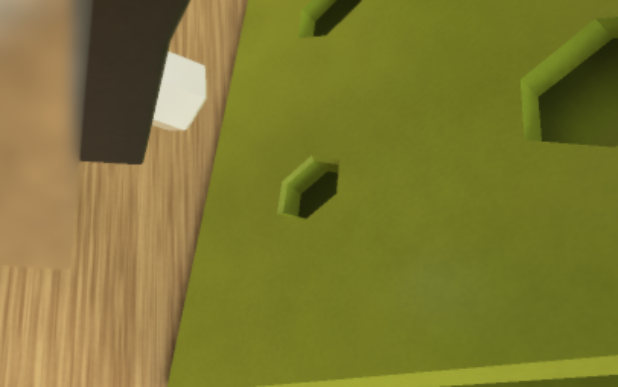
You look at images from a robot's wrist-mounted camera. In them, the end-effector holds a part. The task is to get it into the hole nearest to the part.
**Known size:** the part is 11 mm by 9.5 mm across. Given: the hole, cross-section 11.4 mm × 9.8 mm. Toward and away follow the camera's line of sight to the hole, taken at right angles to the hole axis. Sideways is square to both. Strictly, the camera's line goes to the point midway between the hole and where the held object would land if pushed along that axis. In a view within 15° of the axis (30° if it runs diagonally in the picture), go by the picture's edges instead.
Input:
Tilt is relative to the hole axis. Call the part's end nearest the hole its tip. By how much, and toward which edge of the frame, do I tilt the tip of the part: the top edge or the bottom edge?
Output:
14° toward the bottom edge
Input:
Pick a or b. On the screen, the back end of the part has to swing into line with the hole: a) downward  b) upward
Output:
b
